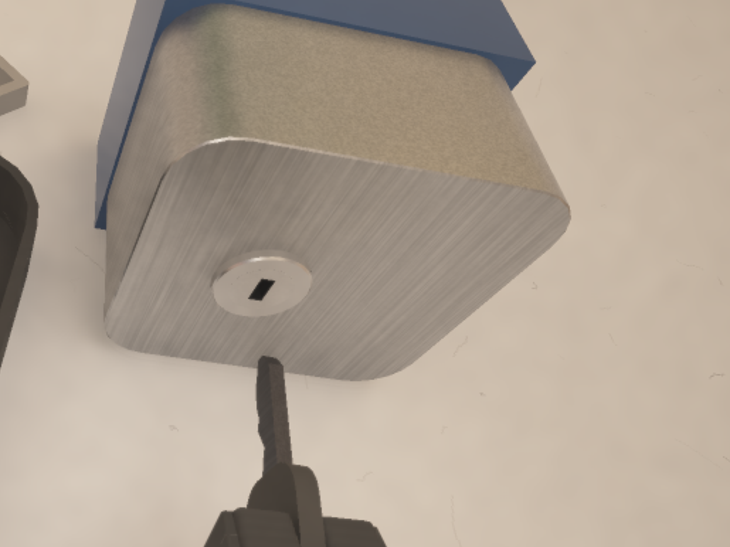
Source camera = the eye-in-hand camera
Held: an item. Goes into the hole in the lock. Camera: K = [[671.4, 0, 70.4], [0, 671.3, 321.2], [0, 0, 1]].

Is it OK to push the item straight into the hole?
No. Tilt the item's rear end 2.5° right, pivoting on its tip. Move the item 0.7 mm right. Then push it straight in.

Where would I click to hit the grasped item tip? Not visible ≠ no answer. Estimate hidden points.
[267, 359]

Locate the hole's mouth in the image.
[261, 289]

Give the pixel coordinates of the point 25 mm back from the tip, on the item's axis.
[278, 491]

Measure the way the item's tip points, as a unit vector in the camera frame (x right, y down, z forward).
[0.10, -0.82, 0.57]

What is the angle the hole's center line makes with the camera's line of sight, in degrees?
53.7°

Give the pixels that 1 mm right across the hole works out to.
5.3

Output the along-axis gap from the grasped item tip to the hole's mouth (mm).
16.0 mm

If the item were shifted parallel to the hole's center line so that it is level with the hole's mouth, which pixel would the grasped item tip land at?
[257, 289]
